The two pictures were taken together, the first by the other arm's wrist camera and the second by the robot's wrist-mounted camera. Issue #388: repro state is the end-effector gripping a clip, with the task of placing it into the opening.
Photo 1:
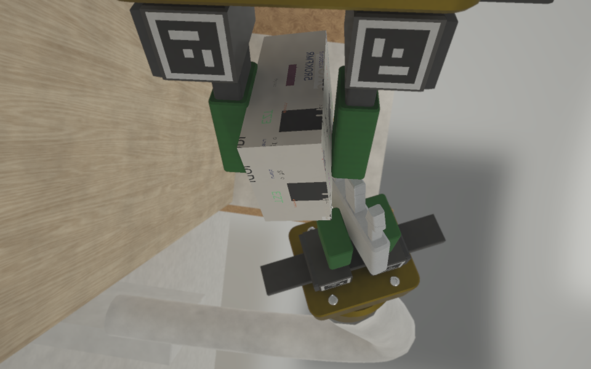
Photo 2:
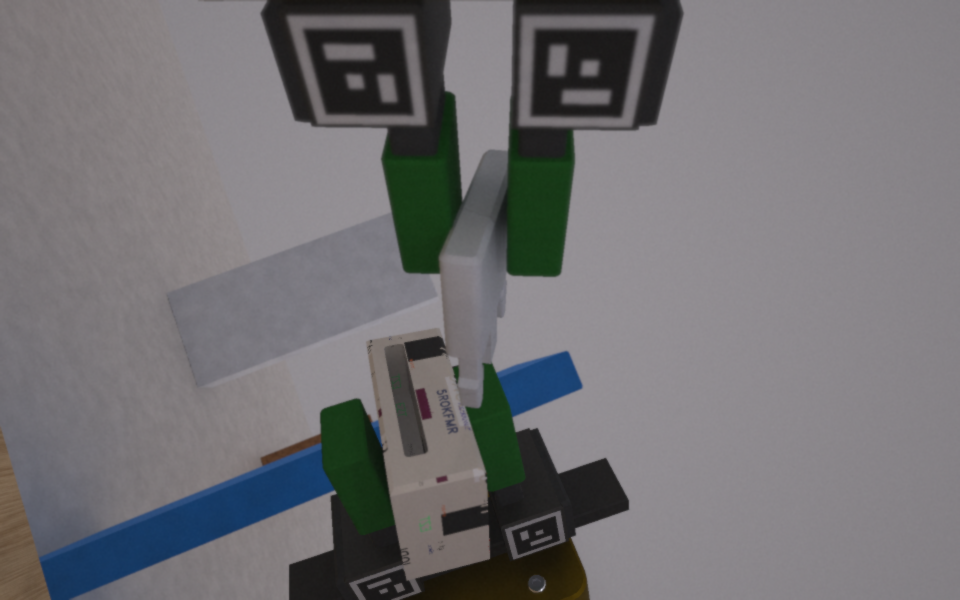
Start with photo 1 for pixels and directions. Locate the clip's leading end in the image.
(354, 177)

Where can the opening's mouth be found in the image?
(294, 164)

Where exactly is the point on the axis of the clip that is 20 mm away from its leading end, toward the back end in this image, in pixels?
(355, 207)

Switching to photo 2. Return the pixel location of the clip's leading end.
(484, 353)

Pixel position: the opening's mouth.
(403, 394)

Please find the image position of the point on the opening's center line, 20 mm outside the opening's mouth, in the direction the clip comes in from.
(393, 326)

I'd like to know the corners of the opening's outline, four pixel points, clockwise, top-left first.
(383, 346), (403, 343), (429, 452), (404, 458)

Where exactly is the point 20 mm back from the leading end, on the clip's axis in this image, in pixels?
(483, 285)

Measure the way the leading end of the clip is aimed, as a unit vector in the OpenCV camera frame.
[0.02, 0.76, 0.65]

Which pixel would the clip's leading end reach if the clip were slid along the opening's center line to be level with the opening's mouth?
(485, 375)

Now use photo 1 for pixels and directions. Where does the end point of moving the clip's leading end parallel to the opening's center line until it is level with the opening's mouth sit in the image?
(354, 164)

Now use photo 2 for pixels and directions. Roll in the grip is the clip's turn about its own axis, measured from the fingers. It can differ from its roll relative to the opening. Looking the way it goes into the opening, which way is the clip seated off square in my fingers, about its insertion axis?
Clockwise

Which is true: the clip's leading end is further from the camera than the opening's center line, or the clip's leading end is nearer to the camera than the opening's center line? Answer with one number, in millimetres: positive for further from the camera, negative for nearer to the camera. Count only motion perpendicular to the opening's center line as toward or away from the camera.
3.6

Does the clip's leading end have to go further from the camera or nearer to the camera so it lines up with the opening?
nearer

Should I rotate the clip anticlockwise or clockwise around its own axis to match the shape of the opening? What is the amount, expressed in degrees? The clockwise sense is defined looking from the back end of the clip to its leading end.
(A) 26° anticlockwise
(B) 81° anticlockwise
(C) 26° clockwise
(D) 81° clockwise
A

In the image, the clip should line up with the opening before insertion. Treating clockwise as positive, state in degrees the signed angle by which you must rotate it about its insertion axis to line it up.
-26°

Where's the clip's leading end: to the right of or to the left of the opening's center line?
right

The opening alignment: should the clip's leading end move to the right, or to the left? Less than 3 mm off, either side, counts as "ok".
left

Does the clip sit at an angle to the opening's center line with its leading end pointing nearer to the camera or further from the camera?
further

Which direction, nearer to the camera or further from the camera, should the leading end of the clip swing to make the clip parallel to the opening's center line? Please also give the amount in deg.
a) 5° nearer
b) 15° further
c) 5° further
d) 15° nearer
a

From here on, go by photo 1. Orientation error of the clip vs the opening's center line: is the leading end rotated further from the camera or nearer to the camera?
nearer

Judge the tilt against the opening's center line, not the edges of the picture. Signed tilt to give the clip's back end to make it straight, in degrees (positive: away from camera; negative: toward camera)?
-5°
